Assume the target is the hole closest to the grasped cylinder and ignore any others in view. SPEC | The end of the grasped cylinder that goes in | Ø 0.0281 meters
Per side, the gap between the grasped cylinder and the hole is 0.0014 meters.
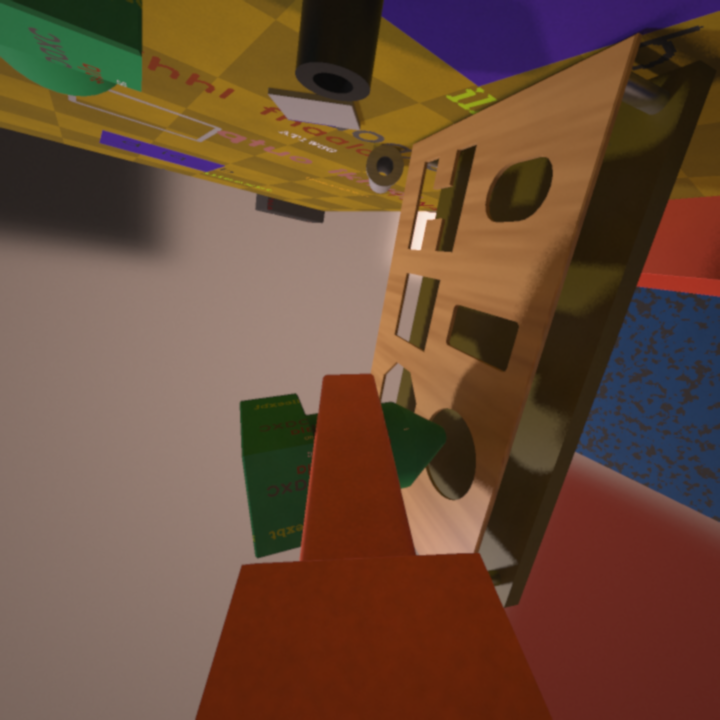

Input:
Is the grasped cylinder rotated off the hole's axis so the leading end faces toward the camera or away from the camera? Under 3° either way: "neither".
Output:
toward
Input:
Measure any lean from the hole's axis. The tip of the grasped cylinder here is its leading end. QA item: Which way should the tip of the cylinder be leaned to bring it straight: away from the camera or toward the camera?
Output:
The tip should be leaned 6° away from the camera.
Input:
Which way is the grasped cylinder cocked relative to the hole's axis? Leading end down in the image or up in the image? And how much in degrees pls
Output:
9° up
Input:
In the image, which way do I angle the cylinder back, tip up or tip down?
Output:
Tip down
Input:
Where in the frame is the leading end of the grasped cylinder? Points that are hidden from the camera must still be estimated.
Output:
[441, 434]
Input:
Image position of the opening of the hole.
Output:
[446, 452]
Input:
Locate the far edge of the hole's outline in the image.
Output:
[423, 452]
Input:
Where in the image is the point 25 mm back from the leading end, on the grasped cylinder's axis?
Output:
[374, 448]
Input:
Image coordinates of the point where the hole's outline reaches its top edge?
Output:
[442, 408]
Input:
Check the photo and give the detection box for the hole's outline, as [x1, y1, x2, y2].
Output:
[422, 408, 476, 500]
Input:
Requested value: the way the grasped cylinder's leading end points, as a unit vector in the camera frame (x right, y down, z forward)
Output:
[0.95, -0.11, 0.30]
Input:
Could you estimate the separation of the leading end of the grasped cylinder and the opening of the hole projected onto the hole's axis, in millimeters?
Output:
2.3
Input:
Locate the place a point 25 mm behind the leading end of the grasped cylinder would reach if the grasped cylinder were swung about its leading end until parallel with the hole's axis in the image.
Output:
[375, 435]
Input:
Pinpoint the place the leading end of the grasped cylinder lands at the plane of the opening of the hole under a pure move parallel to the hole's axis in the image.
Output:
[447, 434]
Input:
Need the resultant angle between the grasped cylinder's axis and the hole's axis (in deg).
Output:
11
